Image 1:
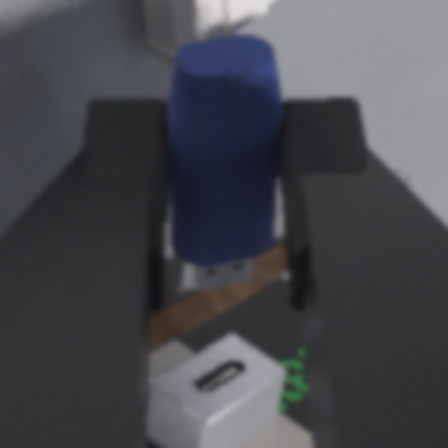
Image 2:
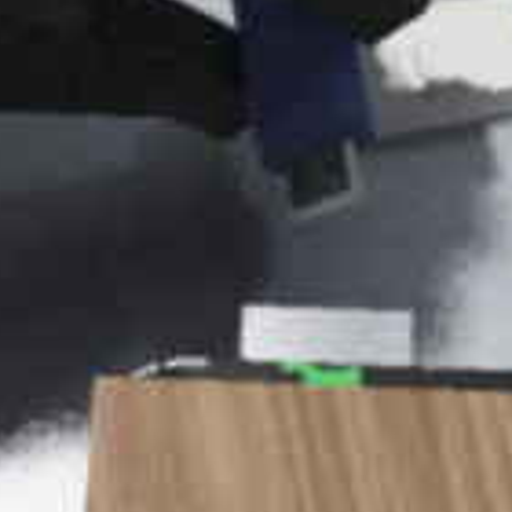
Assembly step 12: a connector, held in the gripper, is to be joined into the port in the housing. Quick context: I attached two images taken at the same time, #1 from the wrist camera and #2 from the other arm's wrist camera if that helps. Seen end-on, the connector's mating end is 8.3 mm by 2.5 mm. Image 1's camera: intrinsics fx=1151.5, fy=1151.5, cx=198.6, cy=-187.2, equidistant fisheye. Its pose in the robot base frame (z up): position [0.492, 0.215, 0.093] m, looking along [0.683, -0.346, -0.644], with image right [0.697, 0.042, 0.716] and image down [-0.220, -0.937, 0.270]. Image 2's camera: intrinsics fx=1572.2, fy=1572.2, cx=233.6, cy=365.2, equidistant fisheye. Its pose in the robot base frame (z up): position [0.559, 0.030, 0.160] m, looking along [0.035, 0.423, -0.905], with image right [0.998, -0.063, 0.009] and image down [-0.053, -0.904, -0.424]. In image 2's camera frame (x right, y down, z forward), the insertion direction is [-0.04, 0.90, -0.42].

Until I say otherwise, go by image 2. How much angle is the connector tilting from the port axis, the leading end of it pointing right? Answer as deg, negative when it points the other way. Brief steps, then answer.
Leading end at (326, 206)
20 mm back along its center line: (298, 50)
If it were straight, that would be at (328, 49)
The difference has a component of 29.9 px left
At about 9.19 px/mm, that's 29.9 / 9.19 = 3.3 mm
Its rear end leans asin(3.3 / 20) = 9° that way, so its leading end points right
So: +9
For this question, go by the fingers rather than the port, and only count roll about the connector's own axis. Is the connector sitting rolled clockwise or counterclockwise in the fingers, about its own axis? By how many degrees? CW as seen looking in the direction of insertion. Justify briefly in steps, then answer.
Across its leading end, its midline runs from (291, 220) to (362, 192)
Square in the fingers, that would run from (297, 223) to (356, 188)
So it's rolled about 16° counterclockwise
So: Counterclockwise, 16°
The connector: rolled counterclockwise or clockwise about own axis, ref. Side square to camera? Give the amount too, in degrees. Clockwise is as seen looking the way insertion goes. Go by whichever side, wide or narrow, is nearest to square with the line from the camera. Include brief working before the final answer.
Across its leading end, its midline runs from (291, 220) to (362, 192)
Square to the camera, that would run from (287, 213) to (366, 199)
So it's rolled about 21° clockwise
So: Clockwise, 21°
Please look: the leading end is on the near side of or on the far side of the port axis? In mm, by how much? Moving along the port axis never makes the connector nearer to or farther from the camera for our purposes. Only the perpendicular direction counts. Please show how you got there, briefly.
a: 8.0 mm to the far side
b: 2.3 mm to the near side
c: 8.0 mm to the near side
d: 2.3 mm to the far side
Image 2: leading end at (326, 206), port at (324, 331)
Image 1: leading end at (221, 280), port at (219, 375)
Let g be the gap along the axis, d the offset away from image 2's camera, and s the offset to the right in image 2
s ≈ 0.0 mm
In image 2 it looks 12.8 mm out along the axis: 0.9 g - 0.45 d = 12.8
In image 1 it looks 12.2 mm out along the axis: 0.73 g + 0.44 d + 0.53 s = 12.2
Solving: g = 15.4 mm, d = 2.3 mm
So: d
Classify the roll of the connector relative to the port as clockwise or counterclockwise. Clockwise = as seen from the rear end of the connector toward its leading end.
Clockwise
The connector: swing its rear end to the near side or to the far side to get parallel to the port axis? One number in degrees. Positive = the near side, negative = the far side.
-1
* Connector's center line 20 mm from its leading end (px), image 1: (223, 162)
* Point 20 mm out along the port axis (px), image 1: (239, 262)
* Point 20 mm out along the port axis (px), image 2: (327, 156)
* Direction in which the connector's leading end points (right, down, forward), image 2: [0.12, 0.90, -0.42]
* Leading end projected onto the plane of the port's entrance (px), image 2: (324, 341)
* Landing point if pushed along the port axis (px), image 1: (207, 366)
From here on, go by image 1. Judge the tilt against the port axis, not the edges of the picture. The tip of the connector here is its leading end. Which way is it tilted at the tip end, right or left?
right
